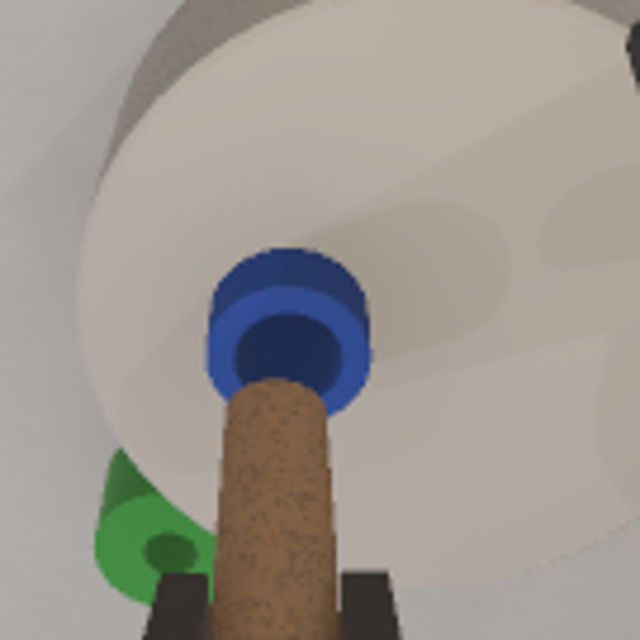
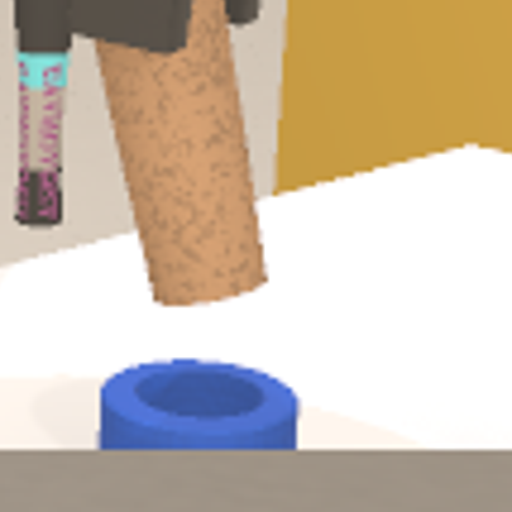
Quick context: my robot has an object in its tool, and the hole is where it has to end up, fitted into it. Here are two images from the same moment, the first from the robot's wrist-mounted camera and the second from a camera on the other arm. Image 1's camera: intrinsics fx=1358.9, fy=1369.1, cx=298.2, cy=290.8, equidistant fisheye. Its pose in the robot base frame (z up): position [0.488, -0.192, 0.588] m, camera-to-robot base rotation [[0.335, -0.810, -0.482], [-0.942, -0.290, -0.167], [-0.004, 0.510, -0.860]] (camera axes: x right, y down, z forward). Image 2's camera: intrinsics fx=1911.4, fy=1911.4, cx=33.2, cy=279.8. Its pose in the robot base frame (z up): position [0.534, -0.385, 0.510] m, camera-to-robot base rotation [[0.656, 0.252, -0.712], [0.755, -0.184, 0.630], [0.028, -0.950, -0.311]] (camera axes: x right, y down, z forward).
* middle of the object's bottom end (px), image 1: (275, 413)
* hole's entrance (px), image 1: (288, 360)
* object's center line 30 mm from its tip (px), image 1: (275, 604)
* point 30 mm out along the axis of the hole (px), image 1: (285, 493)
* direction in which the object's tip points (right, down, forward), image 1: [-0.01, -0.71, 0.70]
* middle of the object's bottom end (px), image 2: (210, 289)
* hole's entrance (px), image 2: (199, 393)
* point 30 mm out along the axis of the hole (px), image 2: (213, 152)
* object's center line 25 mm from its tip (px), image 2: (170, 84)
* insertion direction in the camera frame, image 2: [-0.03, 0.95, 0.31]
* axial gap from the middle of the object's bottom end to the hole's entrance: 12.8 mm
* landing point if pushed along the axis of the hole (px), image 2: (204, 389)
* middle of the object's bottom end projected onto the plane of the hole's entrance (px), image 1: (277, 360)
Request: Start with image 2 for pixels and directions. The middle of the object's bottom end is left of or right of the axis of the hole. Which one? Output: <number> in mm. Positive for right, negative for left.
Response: 0.6
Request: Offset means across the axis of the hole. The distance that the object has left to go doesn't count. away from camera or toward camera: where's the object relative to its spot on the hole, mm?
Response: away from camera, 1.5 mm
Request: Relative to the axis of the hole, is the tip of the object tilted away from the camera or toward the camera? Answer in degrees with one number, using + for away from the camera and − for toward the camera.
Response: -5
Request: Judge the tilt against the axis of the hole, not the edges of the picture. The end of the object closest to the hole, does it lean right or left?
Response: It leans right.
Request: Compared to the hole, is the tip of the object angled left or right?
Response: Right.
